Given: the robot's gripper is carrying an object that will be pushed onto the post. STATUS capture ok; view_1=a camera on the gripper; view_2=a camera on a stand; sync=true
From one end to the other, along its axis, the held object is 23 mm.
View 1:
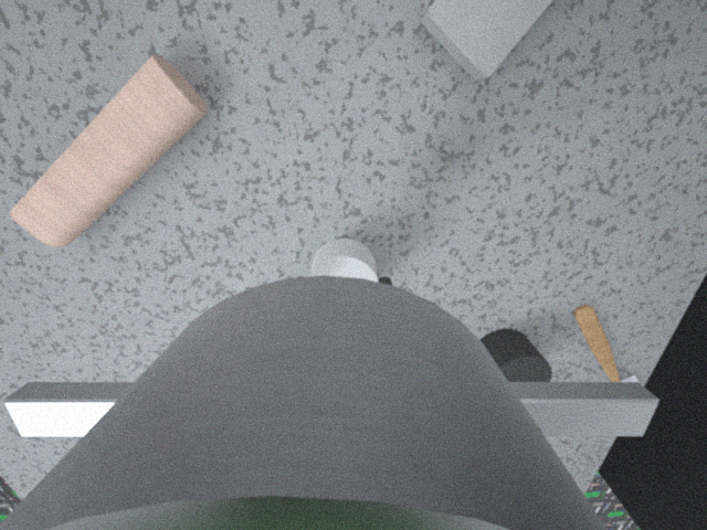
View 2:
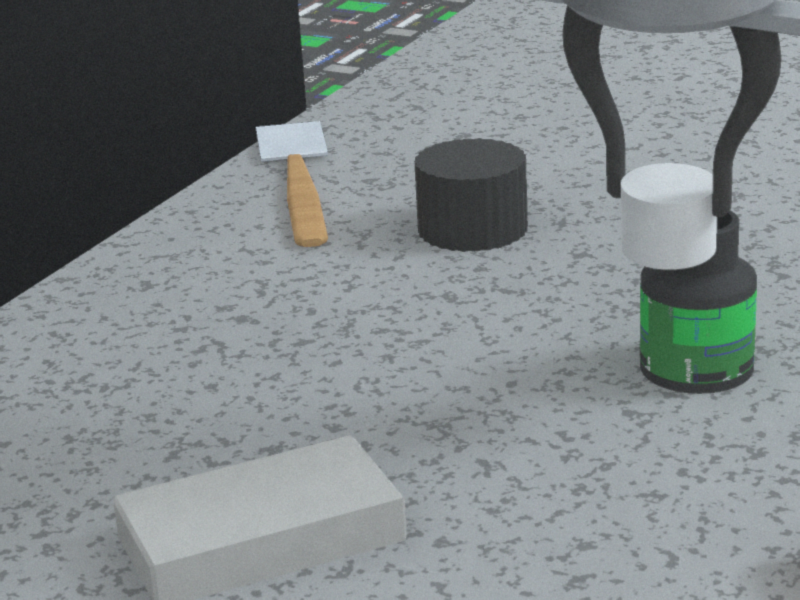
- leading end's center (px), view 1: [343, 268]
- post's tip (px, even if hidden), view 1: [344, 315]
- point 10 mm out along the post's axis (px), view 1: [344, 327]
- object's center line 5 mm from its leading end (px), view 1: [343, 272]
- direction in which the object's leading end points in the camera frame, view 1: [-0.01, -0.39, 0.92]
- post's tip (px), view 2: [699, 218]
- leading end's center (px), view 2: [668, 247]
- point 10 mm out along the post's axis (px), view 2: [700, 190]
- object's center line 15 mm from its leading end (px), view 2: [668, 206]
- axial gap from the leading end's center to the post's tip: 0.8 mm
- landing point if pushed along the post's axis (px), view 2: [668, 250]
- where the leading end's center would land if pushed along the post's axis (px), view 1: [343, 267]
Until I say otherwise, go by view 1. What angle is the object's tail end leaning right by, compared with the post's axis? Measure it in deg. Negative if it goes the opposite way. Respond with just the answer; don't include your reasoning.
-1
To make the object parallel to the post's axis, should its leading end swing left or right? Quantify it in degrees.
1° left
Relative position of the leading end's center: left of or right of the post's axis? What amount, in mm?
0.2 mm left
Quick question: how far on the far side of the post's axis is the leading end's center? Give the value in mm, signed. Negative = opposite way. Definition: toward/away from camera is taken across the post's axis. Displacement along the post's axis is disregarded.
-27.7
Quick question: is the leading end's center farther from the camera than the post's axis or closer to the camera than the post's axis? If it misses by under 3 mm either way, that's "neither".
closer
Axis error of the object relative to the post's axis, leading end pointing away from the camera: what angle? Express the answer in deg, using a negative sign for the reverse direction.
2
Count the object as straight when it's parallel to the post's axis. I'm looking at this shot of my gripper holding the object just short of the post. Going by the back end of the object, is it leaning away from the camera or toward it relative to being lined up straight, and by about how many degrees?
Toward the camera, 2°
